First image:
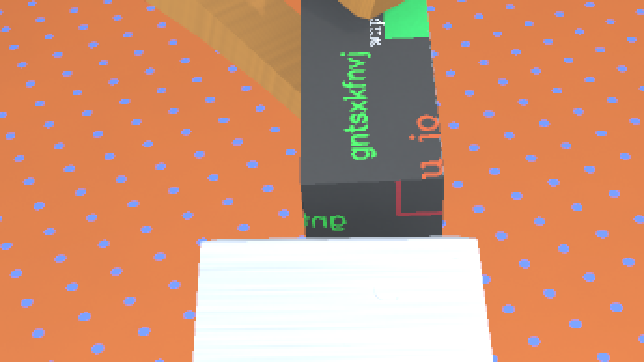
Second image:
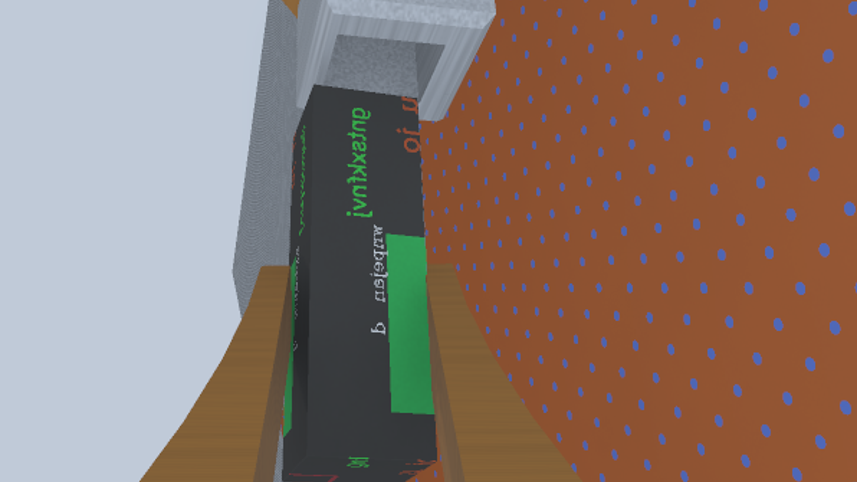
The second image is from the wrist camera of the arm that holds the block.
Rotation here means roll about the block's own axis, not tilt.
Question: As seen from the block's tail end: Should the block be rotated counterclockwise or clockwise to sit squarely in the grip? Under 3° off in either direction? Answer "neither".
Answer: Counterclockwise
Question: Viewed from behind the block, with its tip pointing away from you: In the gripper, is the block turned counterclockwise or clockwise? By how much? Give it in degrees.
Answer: Clockwise, 15°
